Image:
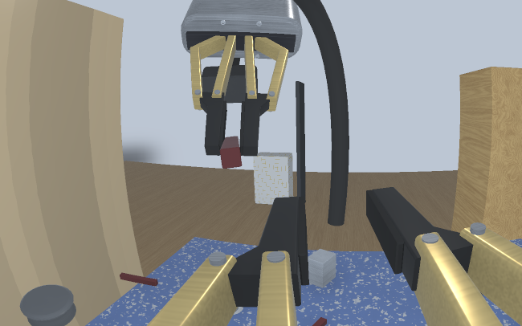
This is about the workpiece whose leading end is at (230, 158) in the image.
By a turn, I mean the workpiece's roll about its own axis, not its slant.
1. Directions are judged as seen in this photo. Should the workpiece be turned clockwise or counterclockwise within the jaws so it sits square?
clockwise
